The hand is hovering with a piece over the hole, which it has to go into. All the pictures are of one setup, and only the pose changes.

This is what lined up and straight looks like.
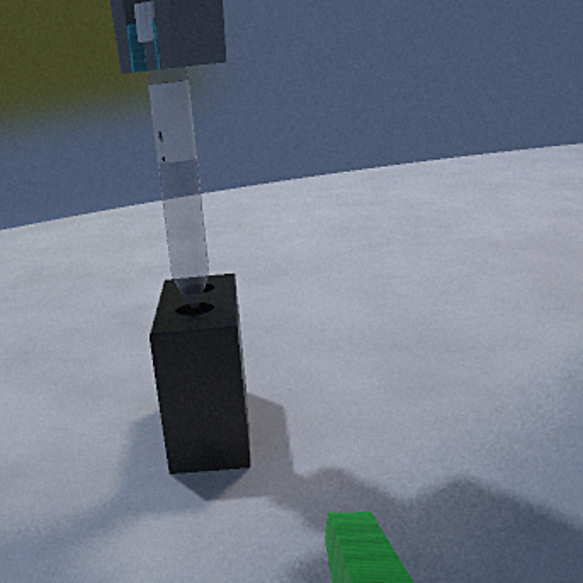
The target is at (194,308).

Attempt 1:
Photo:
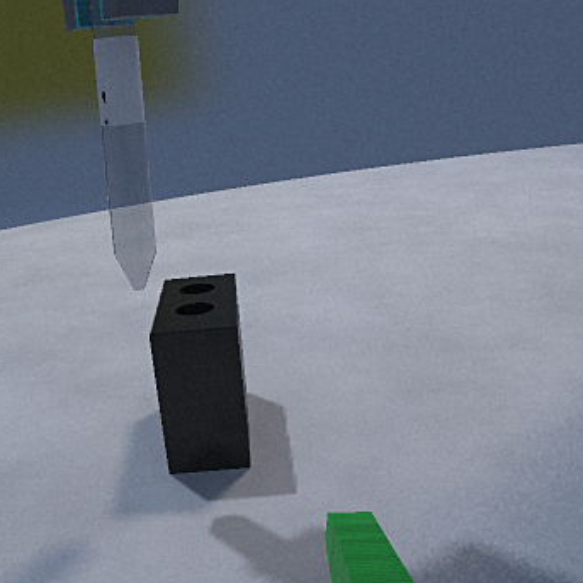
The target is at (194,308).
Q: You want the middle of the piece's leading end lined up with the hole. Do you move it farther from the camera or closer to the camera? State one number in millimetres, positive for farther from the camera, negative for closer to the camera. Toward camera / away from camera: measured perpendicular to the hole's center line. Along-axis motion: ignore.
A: 23.2
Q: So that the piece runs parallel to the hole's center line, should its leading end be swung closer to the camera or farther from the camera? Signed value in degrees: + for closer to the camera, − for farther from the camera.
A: 0

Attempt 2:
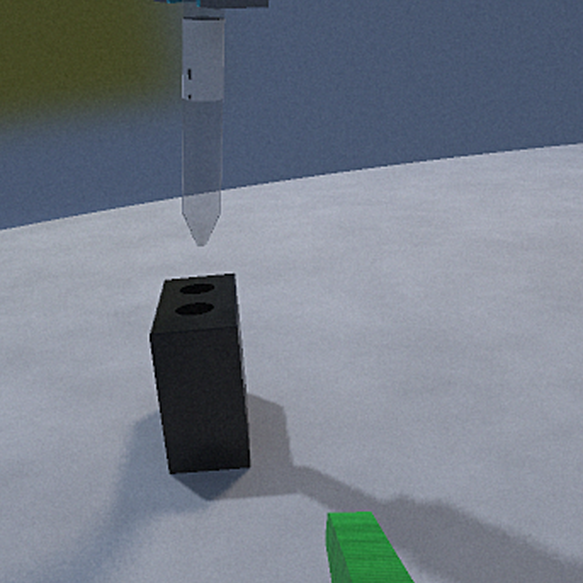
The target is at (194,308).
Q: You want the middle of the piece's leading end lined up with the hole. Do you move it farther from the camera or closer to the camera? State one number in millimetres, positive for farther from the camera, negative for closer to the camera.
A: -2.9
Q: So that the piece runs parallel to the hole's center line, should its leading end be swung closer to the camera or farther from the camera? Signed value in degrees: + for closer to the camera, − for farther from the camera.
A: 9

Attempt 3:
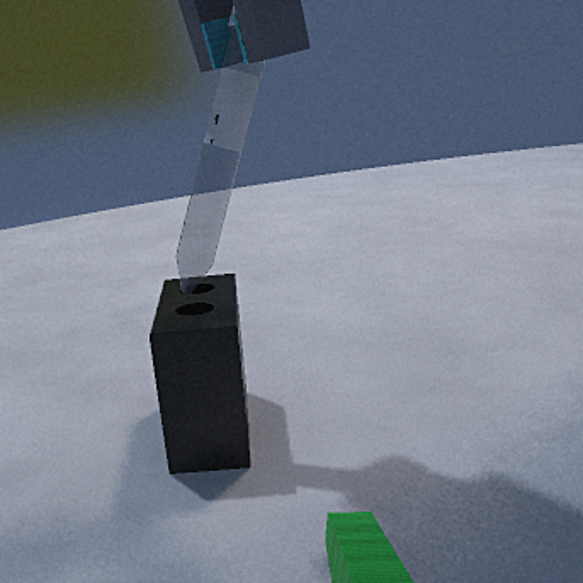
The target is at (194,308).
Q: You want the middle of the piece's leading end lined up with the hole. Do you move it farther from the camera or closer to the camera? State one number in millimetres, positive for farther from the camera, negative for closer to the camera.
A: 0.6
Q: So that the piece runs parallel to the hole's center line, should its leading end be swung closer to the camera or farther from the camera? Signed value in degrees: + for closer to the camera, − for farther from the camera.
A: -3

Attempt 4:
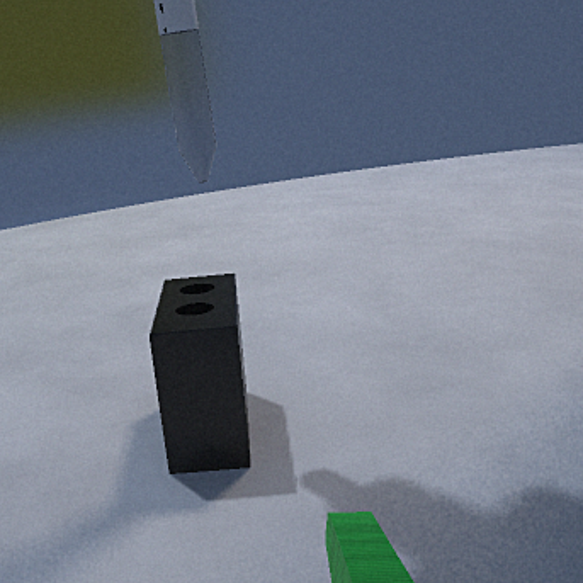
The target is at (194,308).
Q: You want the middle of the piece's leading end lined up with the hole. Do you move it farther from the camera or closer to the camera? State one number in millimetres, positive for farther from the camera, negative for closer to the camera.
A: -4.9
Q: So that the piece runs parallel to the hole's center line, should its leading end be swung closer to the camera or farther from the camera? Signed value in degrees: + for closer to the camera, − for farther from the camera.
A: 0

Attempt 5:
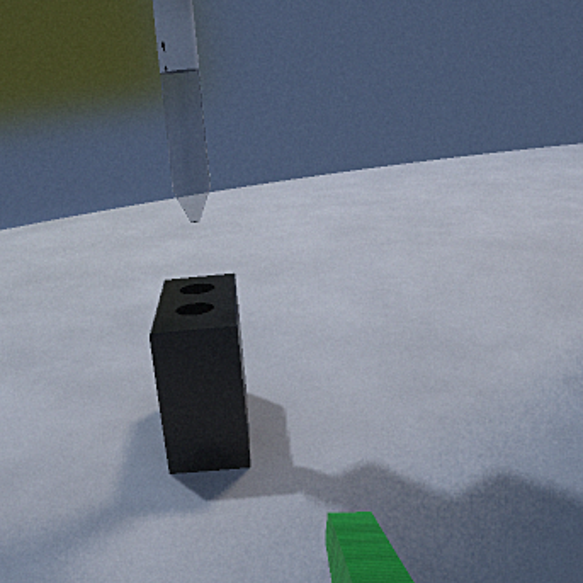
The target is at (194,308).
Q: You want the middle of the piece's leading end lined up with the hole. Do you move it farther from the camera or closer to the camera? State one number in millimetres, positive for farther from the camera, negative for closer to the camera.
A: -2.4
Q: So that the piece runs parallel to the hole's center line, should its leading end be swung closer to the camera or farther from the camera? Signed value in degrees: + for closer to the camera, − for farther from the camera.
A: -5

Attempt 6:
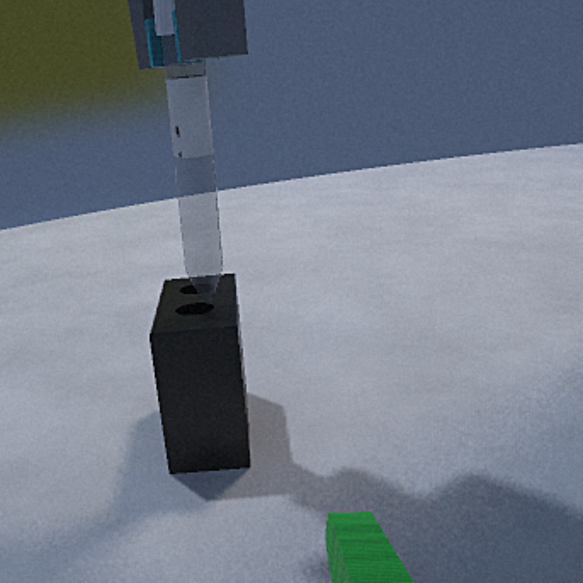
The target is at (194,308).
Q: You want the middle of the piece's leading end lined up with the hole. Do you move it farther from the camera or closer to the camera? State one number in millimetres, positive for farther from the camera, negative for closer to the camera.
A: -0.7
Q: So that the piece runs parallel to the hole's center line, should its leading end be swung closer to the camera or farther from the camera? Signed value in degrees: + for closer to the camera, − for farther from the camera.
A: 2

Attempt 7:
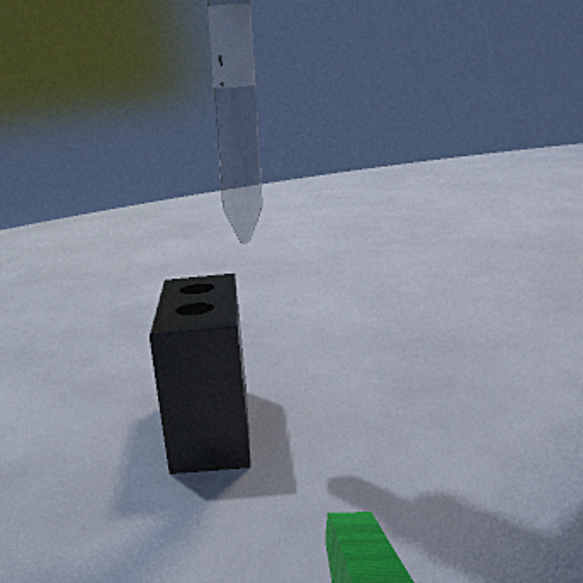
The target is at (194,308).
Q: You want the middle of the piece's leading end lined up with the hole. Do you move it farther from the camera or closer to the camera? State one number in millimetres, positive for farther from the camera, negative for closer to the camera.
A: 7.3
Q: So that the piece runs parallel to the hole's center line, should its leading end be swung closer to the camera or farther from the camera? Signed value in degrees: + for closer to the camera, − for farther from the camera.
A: 2
